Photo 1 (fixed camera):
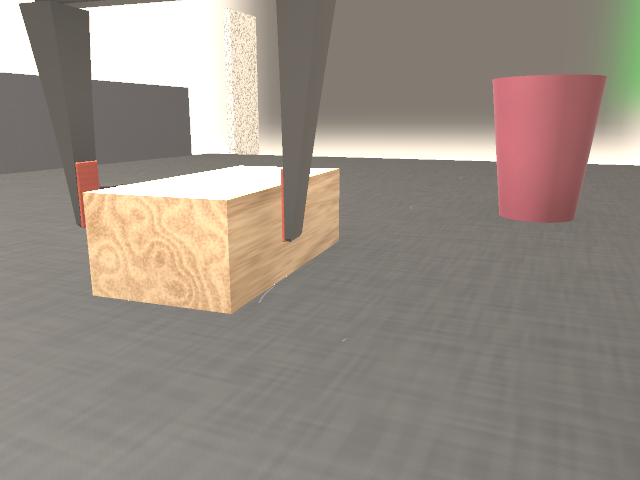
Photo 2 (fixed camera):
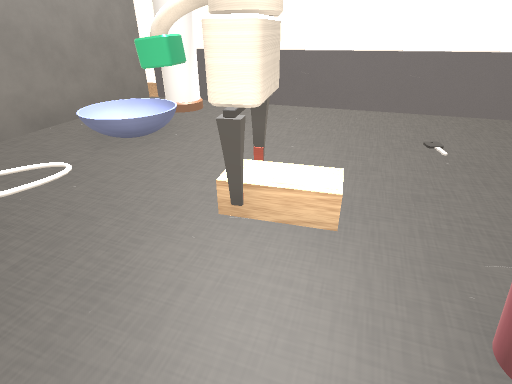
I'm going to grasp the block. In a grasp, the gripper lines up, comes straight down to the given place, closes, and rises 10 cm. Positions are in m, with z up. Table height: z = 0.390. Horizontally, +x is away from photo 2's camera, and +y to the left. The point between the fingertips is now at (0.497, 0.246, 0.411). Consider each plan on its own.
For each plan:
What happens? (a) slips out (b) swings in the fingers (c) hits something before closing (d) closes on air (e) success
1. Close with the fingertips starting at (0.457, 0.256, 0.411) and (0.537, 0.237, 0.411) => e
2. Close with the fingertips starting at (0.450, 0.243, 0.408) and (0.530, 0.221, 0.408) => e
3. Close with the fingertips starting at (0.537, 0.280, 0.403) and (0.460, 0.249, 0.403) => a
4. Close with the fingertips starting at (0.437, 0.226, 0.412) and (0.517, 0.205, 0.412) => e
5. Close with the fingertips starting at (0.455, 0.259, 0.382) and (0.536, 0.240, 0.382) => c
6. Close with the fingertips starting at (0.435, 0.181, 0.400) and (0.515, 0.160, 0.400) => e
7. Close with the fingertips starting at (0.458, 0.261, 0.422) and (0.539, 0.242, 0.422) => e
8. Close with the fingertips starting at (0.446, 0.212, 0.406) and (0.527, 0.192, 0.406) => e
